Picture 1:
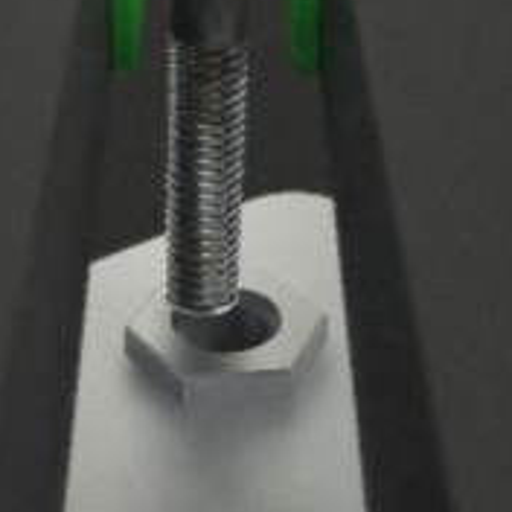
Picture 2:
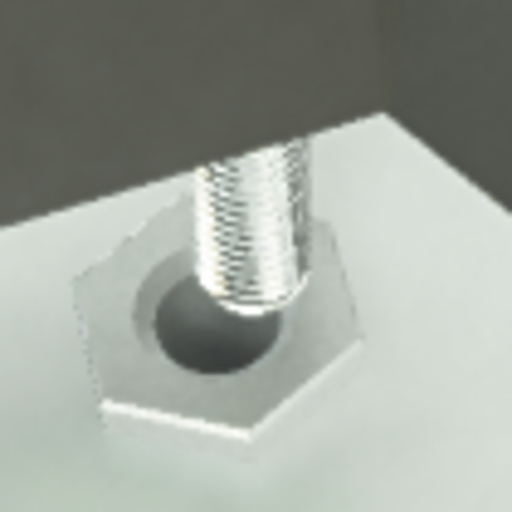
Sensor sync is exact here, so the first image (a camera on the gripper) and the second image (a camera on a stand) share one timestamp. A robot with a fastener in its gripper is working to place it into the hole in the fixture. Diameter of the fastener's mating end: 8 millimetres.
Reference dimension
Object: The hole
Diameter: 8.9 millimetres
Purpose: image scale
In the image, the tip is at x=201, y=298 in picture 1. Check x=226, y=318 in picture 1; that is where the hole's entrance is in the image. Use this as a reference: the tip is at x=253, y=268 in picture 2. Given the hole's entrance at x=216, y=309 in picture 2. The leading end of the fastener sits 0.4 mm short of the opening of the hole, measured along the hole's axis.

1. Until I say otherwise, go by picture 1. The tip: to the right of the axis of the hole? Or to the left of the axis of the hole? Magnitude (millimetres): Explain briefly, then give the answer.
Tip at x=201, y=298, hole at x=226, y=318
Gap along the axis ≈ 0.4 mm
Pushed straight in, it lands at x=201, y=302
Its miss has a component of 25.0 px to the left
Scale that way ≈ 9.66 px/mm
Offset = 25.0 / 9.66 = 2.6 mm
So: Left, 2.6 mm
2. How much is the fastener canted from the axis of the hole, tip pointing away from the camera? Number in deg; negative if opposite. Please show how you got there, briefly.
Tip at x=201, y=298
30 mm back along its center line: x=209, y=28
If it were straight, that would be at x=200, y=37
The difference has a component of 9.8 px further from the camera
At about 4.44 px/mm, that's 9.8 / 4.44 = 2.2 mm
Its back end leans asin(2.2 / 30) = 4° that way, so its tip points nearer to the camera
So: -4
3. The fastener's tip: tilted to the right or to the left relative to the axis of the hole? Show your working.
Tip at x=201, y=298
30 mm back along its center line: x=209, y=28
If it were straight, that would be at x=200, y=37
The difference has a component of 8.5 px to the right
At about 10.05 px/mm, that's 8.5 / 10.05 = 0.8 mm
Its back end leans asin(0.8 / 30) = 2° that way, so its tip points to the left
So: Left
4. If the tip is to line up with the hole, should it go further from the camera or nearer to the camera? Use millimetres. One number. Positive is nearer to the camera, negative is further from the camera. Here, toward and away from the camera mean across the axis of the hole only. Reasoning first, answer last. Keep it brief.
Picture 1: tip at x=201, y=298, hole at x=226, y=318
Picture 2: tip at x=253, y=268, hole at x=216, y=309
Let g be the gap along the axis, d the offset away from picture 1's camera, and s the offset to the right in picture 1
s ≈ -2.6 mm
In picture 1 it looks 2.0 mm out along the axis: 0.82 g + 0.57 d = 2.0
In picture 2 it looks 3.0 mm across the axis (right is positive): 1.0 d - 0.05 s = 3.0
Solving: g = 0.4 mm, d = 2.9 mm
So: 2.9
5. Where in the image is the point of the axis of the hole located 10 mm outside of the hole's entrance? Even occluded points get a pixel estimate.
x=226, y=233
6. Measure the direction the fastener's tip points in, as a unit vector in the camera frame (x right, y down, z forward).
[-0.03, 0.97, 0.25]
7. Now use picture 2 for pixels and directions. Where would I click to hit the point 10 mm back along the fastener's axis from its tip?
x=250, y=183
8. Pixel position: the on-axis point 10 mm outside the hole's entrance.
x=200, y=222
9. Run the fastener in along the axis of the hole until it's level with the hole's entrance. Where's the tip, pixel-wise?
x=254, y=272
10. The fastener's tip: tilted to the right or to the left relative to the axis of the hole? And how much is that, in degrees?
Left, 4 deg
